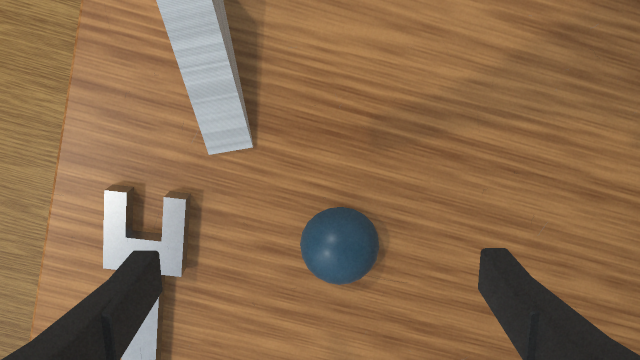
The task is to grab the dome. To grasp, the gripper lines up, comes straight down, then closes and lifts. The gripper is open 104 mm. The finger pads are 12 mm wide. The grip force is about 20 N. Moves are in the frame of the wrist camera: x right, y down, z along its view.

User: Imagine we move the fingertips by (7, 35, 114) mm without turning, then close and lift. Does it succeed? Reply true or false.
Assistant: false
